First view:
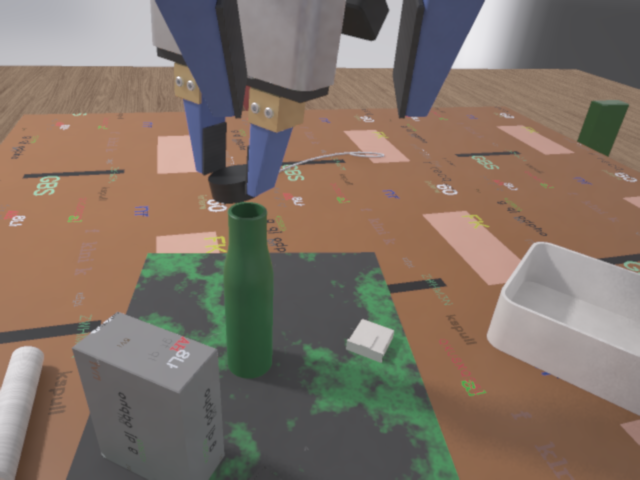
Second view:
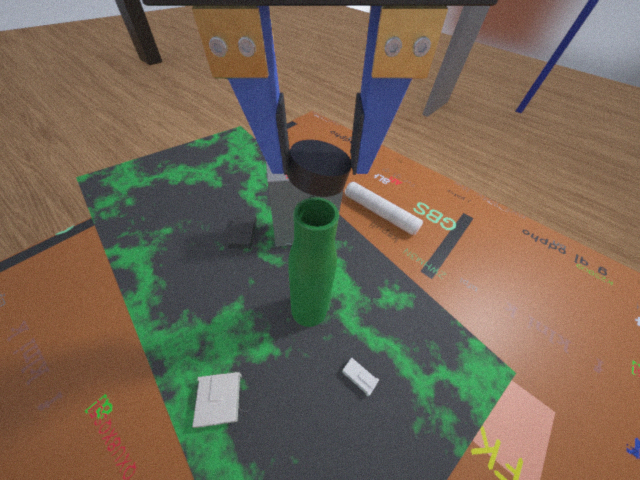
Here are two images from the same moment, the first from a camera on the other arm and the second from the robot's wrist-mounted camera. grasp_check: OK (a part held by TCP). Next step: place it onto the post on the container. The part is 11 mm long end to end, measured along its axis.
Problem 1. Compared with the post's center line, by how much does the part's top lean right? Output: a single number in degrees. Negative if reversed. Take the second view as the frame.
+9.7
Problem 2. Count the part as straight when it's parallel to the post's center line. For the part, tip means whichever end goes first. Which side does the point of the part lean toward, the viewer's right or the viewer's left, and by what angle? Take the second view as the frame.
The viewer's left, 9.7°
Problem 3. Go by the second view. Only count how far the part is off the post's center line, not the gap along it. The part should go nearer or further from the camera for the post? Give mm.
Nearer, 8.7 mm.
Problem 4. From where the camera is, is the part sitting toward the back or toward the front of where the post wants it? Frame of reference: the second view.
back
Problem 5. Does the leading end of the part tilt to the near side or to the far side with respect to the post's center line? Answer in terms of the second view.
near side
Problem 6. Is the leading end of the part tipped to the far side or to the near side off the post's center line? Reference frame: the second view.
near side
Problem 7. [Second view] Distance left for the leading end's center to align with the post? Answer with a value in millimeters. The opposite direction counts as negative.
-1.3
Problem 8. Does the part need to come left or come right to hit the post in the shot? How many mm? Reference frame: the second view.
Right, 1.3 mm
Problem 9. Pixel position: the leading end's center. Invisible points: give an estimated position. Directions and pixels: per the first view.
(238, 192)
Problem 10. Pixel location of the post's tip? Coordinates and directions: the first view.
(247, 210)
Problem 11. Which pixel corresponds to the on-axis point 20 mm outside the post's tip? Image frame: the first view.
(247, 179)
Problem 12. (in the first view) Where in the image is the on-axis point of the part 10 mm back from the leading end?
(234, 176)
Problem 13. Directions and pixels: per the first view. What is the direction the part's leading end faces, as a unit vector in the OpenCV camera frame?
[0.12, 0.87, 0.49]
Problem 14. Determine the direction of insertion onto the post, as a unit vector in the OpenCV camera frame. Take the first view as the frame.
[-0.06, 0.85, 0.52]
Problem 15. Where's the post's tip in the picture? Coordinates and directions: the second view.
(316, 212)
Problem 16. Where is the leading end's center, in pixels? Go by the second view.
(316, 177)
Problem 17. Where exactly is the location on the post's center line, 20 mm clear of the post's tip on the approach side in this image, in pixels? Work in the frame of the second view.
(318, 181)
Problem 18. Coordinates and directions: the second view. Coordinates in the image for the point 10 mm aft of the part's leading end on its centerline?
(321, 159)
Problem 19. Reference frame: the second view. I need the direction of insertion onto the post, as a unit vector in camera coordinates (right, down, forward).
[-0.06, 0.61, 0.79]
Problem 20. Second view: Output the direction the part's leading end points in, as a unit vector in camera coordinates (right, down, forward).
[-0.23, 0.65, 0.73]
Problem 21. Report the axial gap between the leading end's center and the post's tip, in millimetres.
15.0
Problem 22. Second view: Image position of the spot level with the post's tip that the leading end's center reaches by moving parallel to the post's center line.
(314, 200)
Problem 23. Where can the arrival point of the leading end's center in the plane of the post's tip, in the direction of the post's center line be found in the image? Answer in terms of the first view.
(238, 216)
